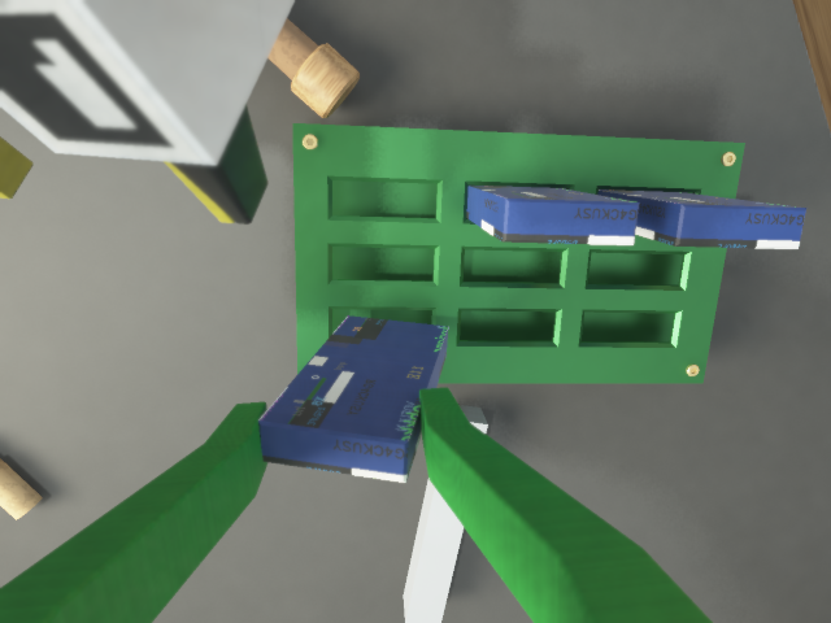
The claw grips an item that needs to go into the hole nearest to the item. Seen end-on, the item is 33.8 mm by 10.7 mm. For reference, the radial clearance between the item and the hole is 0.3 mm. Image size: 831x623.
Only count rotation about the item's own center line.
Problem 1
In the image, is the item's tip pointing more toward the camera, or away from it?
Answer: Away
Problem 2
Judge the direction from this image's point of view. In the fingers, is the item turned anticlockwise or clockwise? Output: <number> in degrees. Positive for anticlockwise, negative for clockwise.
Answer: -5.4
